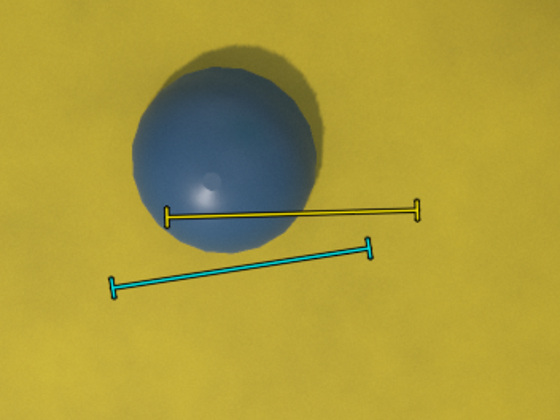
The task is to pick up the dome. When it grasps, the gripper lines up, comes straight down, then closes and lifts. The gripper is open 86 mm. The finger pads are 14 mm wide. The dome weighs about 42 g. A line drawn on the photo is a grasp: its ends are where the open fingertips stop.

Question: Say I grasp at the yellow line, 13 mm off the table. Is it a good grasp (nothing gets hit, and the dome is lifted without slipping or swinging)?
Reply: No
